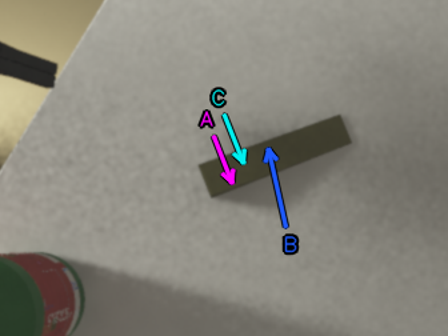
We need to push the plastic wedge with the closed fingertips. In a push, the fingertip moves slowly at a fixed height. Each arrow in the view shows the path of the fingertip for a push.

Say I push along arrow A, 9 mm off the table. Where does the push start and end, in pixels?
From (214, 136) to (231, 182)

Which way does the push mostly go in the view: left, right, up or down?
down

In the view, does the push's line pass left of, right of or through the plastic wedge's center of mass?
Left of it

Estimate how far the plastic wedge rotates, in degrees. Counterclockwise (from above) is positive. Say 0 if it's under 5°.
25
